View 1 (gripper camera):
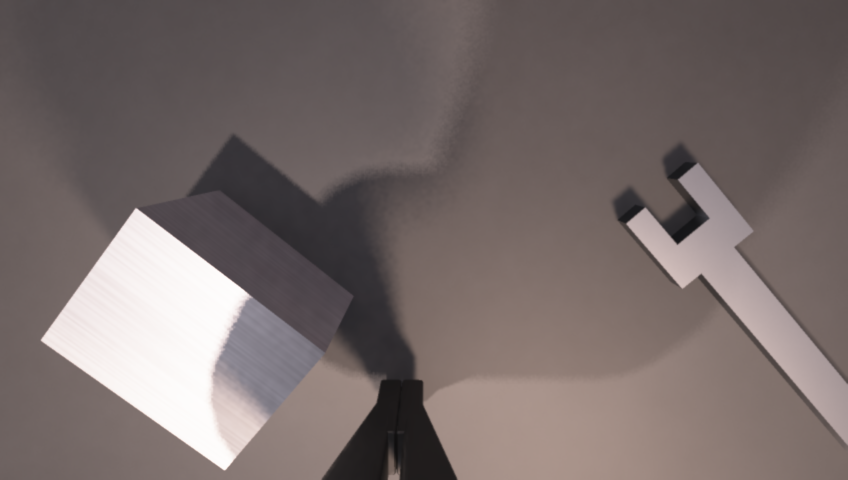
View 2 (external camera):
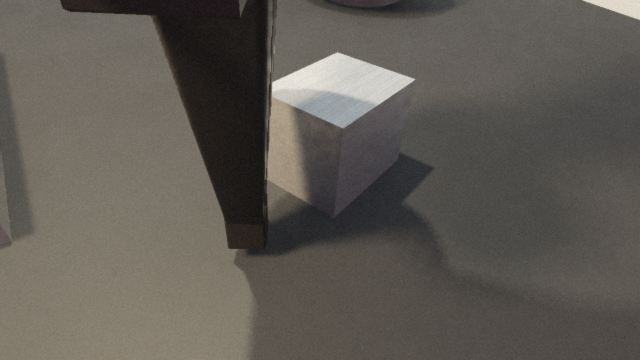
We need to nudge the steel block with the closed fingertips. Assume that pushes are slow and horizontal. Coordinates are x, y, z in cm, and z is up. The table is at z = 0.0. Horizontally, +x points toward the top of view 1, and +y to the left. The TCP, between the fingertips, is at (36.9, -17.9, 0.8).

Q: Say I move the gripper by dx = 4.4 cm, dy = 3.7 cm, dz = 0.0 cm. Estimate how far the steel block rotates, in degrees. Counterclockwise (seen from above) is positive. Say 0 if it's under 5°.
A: 28

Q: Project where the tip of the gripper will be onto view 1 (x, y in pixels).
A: (300, 285)

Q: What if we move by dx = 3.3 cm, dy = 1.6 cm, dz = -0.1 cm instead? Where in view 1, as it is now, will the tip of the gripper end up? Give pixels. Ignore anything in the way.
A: (357, 313)

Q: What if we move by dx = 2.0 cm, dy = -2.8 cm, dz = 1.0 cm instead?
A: (479, 360)

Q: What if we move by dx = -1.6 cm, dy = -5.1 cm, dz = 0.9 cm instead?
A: (540, 451)

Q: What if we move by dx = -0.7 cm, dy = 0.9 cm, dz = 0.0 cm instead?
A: (378, 415)
